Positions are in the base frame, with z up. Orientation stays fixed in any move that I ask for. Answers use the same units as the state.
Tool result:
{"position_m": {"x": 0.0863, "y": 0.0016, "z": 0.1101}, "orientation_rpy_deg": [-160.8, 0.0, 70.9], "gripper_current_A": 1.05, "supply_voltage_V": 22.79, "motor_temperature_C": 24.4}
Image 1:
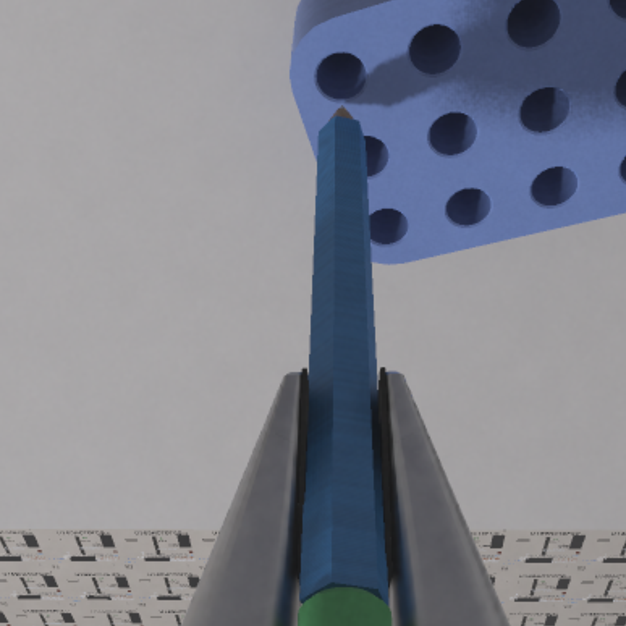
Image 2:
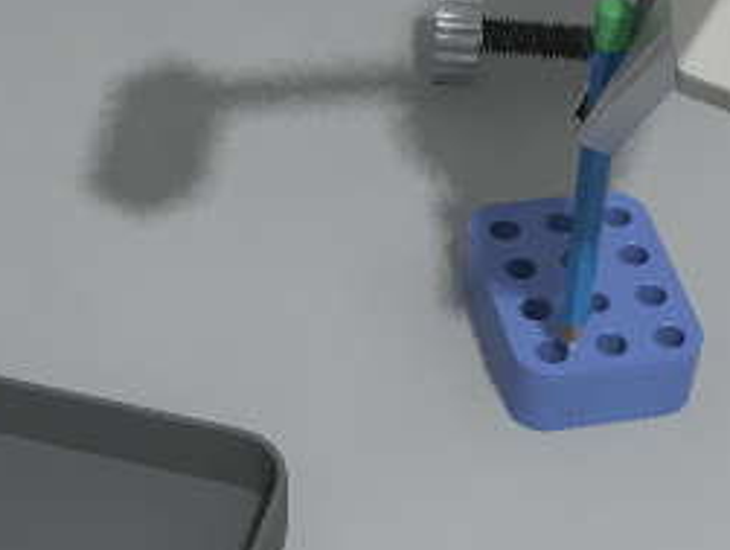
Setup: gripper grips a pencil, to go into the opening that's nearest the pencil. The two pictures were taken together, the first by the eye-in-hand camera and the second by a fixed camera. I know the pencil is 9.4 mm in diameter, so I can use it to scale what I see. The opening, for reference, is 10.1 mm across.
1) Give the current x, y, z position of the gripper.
{"x": 0.0863, "y": 0.0016, "z": 0.1101}
